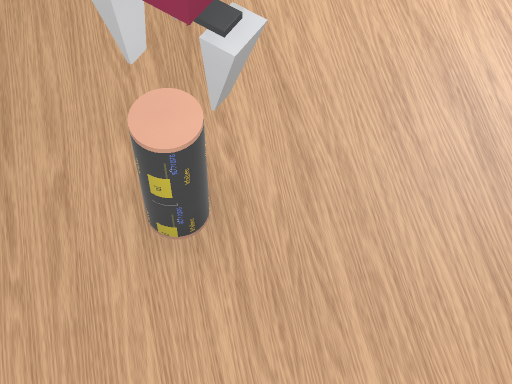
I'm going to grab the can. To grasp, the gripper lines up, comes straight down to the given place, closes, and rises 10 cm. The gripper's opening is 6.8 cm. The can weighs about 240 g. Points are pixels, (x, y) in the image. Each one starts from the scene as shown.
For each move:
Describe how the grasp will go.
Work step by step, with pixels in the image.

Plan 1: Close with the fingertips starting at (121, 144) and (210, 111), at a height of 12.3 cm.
Way in: clear.
The fingers overlap it by 1.1 cm from their tips.
Width at the pads: 5.2 cm
Once gripped, the pads press on it head-on.
Weight: about 240 g
Center of mass: (172, 169), 0.1 cm horizontally from the middle of where it's gripped
The pads can hold that.
Answer: It's held firmly, and lifts cleanly.

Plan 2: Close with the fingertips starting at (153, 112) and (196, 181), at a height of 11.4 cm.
Way in: a finger hits the can at (142, 99).
Answer: A finger hits the can on the way in.

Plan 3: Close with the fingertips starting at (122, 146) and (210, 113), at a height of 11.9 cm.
Way in: clear.
The fingers overlap it by 1.5 cm from their tips.
Width at the pads: 5.2 cm
Once gripped, the pads press on it head-on.
Weight: about 240 g
Center of mass: (172, 169), 0.1 cm horizontally from the middle of where it's gripped
The pads can hold that.
Answer: It's held firmly, and lifts cleanly.

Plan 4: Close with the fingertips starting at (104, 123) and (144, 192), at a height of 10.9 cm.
Way in: clear.
The fingers overlap it by 2.5 cm from their tips.
They meet a corner or a slope.
That's too steep for friction to hold.
Answer: It slips out as the fingers close.

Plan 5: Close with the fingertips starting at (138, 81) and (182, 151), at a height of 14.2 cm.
Way in: clear.
Between the pads: nothing. They close 0.8 cm short of it.
Answer: The fingers miss it, and close on air.

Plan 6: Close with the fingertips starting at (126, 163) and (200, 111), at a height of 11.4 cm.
Way in: clear.
The fingers overlap it by 2.0 cm from their tips.
Width at the pads: 5.2 cm
Once gripped, the pads press on it head-on.
Weight: about 240 g
Center of mass: (172, 169), 0.1 cm horizontally from the middle of where it's gripped
The pads can hold that.
Answer: It's held firmly, and lifts cleanly.

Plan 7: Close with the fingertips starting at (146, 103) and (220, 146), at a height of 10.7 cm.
Way in: clear.
The fingers overlap it by 2.7 cm from their tips.
Width at the pads: 5.1 cm
Once gripped, the pads press on it about 15° from head-on.
Weight: about 240 g
Center of mass: (172, 169), 1.8 cm horizontally from the middle of where it's gripped
The pads can hold that.
Answer: It's held firmly, and lifts cleanly.

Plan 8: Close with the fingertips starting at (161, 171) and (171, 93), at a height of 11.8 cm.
Way in: clear.
The fingers overlap it by 1.6 cm from their tips.
Width at the pads: 5.2 cm
Once gripped, the pads press on it head-on.
Weight: about 240 g
Center of mass: (172, 169), 0.0 cm horizontally from the middle of where it's gripped
The pads can hold that.
Answer: It's held firmly, and lifts cleanly.
